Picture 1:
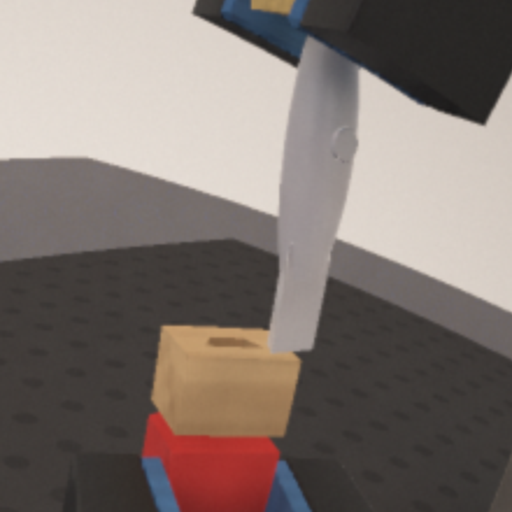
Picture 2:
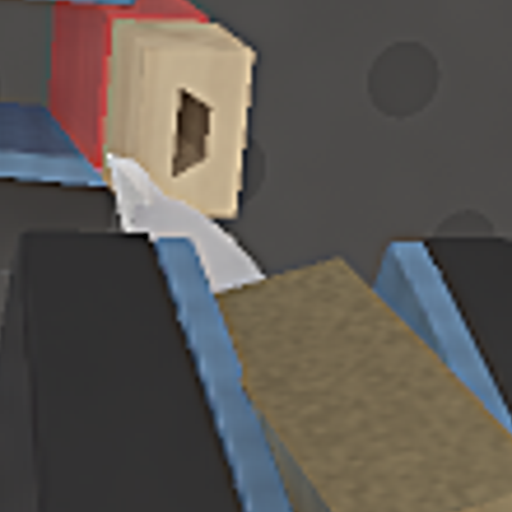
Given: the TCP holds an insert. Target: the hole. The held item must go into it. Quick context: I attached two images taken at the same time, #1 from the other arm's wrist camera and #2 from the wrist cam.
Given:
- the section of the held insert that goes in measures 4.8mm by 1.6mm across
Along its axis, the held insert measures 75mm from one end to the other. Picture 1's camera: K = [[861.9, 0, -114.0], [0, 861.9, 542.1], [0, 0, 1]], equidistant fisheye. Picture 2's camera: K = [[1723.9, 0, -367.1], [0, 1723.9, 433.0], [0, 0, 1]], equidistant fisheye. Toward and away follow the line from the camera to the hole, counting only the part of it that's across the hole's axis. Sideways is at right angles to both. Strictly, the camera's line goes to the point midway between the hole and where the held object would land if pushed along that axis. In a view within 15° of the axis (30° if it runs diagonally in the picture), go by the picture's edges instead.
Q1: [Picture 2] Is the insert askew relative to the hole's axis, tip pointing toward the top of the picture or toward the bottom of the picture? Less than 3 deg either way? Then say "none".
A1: none
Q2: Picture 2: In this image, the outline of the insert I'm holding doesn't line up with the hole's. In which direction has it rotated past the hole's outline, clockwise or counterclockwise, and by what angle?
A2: Counterclockwise, 16°.
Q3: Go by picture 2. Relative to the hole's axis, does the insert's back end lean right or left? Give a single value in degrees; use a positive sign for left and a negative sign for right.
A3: 0
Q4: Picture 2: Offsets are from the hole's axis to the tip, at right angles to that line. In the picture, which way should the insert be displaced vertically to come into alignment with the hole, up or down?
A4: Up
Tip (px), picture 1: (285, 348)
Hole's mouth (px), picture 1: (231, 342)
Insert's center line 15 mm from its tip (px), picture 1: (317, 168)
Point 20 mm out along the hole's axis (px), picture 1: (264, 109)
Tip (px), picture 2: (126, 187)
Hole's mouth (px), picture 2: (192, 133)
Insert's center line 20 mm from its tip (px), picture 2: (233, 319)
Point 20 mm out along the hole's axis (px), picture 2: (310, 253)
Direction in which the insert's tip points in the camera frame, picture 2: [0.00, -0.45, 0.89]
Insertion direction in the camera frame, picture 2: [0.00, -0.45, 0.89]
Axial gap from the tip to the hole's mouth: 1.4 mm
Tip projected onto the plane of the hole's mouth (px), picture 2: (120, 179)
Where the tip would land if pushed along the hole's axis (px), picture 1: (282, 364)
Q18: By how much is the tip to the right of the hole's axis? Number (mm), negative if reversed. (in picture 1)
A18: 4.6
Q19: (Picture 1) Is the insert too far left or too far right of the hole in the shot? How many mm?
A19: Right, 4.6 mm
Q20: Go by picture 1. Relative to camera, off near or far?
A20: Near
